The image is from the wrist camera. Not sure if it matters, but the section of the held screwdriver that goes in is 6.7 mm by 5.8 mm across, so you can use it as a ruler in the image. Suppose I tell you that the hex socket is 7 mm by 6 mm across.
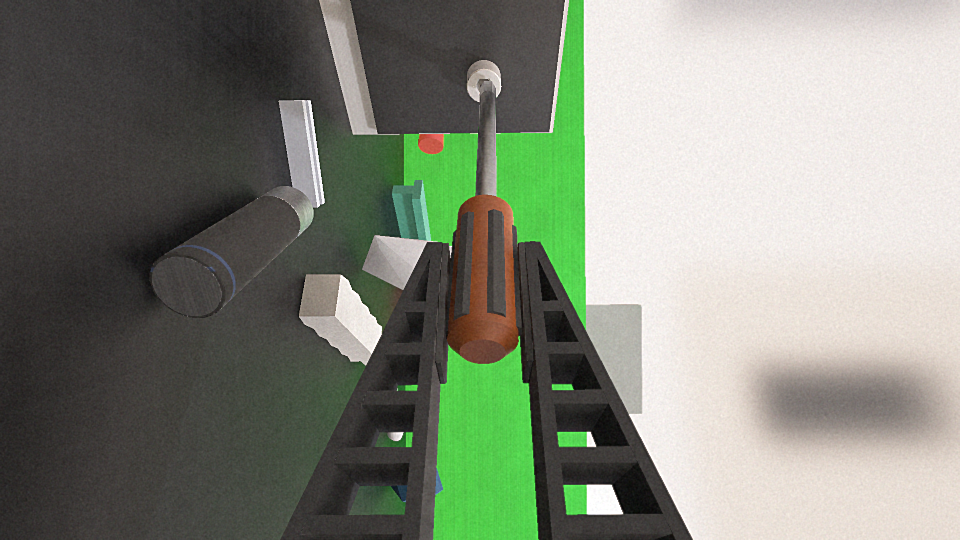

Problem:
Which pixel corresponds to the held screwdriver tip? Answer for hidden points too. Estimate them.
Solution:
(487, 87)

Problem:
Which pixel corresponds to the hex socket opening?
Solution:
(483, 86)

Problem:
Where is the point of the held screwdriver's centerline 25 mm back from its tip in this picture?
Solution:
(487, 117)

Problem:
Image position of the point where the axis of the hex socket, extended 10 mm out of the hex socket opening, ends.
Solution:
(483, 97)

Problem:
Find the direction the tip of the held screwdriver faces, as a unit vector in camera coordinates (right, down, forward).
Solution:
[0.02, -0.74, 0.67]

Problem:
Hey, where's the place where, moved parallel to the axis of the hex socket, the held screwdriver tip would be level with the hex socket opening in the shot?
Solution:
(487, 85)

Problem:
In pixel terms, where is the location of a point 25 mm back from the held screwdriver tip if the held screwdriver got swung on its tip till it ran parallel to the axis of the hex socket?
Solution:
(488, 117)

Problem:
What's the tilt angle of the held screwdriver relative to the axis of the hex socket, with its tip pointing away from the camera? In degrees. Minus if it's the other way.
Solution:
0

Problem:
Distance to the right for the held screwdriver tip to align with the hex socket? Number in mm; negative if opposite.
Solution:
-1.7

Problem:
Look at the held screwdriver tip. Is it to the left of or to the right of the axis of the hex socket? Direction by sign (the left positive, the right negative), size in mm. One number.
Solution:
-1.7

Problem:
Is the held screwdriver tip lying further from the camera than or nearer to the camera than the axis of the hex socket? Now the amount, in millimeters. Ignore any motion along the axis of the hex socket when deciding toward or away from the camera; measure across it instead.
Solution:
0.6 mm nearer

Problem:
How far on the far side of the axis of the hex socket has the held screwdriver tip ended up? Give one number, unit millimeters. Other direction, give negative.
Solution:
-0.6

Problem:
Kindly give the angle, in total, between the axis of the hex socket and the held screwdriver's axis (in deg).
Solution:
1
